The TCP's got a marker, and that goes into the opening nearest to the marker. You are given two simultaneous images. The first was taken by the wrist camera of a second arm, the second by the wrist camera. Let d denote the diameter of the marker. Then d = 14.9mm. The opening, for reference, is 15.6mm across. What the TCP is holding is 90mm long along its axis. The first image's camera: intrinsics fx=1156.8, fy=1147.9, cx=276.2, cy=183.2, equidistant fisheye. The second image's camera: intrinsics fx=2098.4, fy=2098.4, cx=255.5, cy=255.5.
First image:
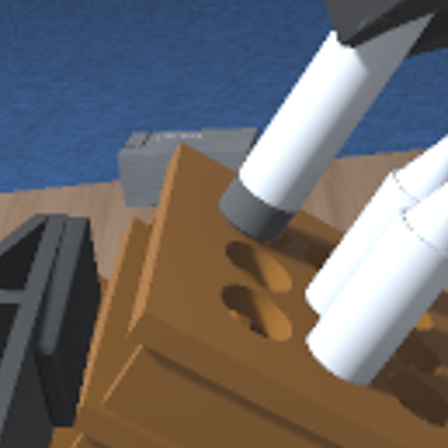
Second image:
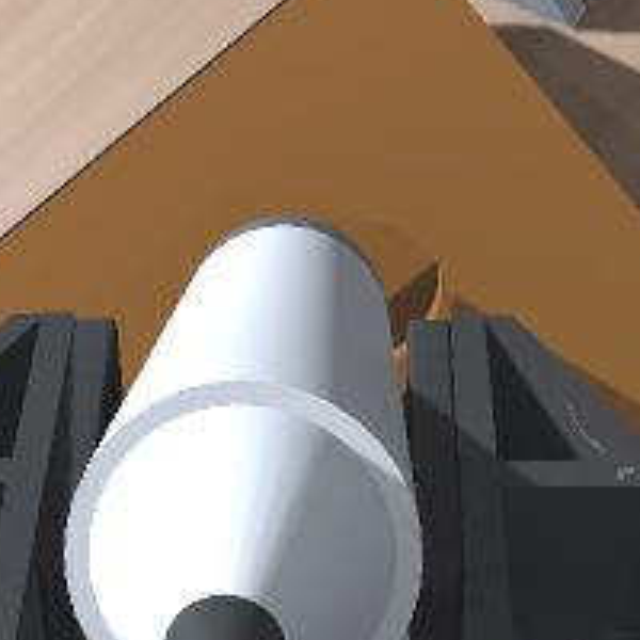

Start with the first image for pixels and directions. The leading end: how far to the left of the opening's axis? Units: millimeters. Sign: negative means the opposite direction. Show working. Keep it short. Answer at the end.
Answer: Leading end at [246, 222], opening at [260, 226]
Gap along the axis ≈ 0.7 mm
Pushed straight in, it lands at [245, 224]
Its miss has a component of 13.6 px left
Scale that way ≈ 4.66 px/mm
Offset = 13.6 / 4.66 = 2.9 mm
Answer: 2.9
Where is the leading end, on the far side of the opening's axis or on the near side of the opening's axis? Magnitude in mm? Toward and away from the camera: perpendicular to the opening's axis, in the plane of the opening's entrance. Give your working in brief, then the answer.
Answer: Leading end at [246, 222], opening at [260, 226]
Gap along the axis ≈ 0.7 mm
Pushed straight in, it lands at [245, 224]
Its miss has a component of 7.0 px to the near side
Scale that way ≈ 1.75 px/mm
Offset = 7.0 / 1.75 = 4.0 mm
Answer: 4.0 mm to the near side
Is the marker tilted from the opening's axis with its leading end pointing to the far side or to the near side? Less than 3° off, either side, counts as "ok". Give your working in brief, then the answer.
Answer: If it were straight, the marker would be seen about 68° from end-on
It's seen about 68° from end-on
Its tail end leans 68 - 68 = 0°
Answer: ok
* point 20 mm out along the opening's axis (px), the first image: [310, 154]
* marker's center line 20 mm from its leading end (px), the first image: [297, 148]
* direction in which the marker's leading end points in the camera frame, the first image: [-0.53, 0.78, 0.34]
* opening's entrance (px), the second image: [352, 320]
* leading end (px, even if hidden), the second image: [287, 311]
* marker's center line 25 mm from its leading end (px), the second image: [277, 367]
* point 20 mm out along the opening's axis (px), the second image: [354, 364]
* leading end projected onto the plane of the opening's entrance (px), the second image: [288, 310]
